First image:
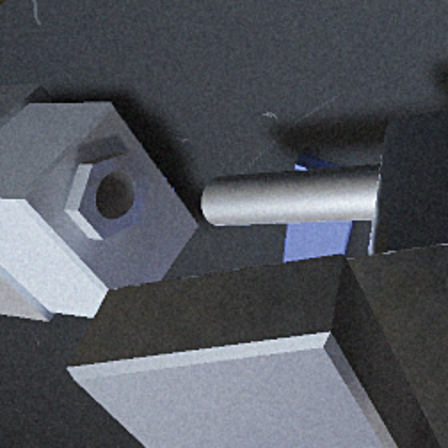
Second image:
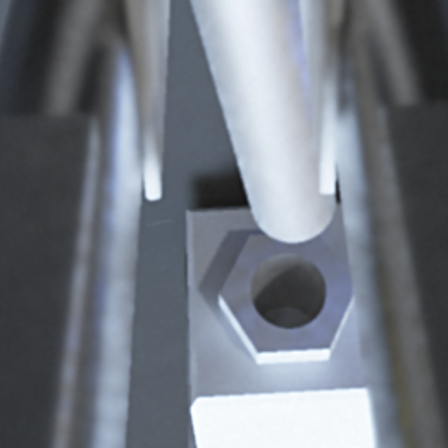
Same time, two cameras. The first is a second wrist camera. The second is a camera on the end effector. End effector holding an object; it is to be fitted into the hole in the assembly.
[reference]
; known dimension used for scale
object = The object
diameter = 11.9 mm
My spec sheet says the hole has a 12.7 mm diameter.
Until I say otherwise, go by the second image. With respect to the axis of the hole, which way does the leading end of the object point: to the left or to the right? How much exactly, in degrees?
7° right
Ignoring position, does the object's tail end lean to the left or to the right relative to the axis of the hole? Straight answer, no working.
left
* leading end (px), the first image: (220, 200)
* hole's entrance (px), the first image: (116, 194)
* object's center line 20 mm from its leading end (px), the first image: (285, 196)
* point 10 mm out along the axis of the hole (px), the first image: (145, 196)
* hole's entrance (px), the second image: (288, 290)
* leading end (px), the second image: (293, 201)
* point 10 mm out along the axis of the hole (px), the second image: (289, 267)
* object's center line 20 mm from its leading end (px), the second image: (278, 132)
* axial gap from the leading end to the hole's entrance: 33.7 mm
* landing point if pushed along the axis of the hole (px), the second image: (288, 290)
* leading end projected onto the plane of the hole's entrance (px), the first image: (116, 194)
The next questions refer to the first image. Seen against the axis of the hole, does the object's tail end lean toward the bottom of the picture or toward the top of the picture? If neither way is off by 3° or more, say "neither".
up
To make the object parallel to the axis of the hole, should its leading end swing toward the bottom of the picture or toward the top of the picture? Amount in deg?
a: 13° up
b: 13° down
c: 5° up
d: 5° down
c
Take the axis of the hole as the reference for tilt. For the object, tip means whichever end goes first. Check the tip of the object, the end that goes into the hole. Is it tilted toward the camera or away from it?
Away from it
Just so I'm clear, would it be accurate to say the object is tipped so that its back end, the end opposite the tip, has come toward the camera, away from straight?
Yes
